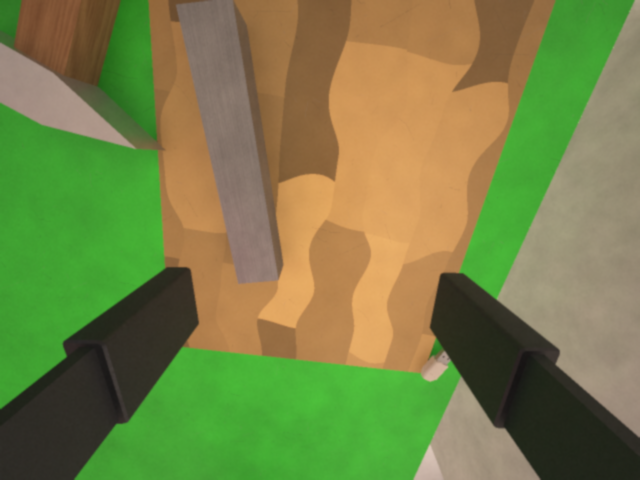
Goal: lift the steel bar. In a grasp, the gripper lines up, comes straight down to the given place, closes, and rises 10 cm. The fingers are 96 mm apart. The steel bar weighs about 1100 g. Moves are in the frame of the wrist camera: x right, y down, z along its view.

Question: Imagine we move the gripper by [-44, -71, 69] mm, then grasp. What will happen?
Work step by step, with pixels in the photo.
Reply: Open fingertips: [182, 168] and [323, 172]
Their height above the table: 16 mm
Way in: clear.
The fingers overlap it by 12 mm from their tips.
Width at the pads: 31 mm
Once gripped, the pads press on it about 5° from head-on.
Weight: about 1100 g
Center of mass: [242, 164], 4 mm horizontally from the middle of where it's gripped
The pads can hold that.
Answer: It's held firmly, and lifts cleanly.

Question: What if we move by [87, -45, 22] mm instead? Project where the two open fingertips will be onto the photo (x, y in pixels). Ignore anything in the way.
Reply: [395, 195] and [588, 199]

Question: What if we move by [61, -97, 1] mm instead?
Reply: [347, 58] and [580, 65]

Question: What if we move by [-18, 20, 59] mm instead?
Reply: [214, 306] and [363, 309]

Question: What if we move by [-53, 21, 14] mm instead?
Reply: [96, 336] and [305, 340]
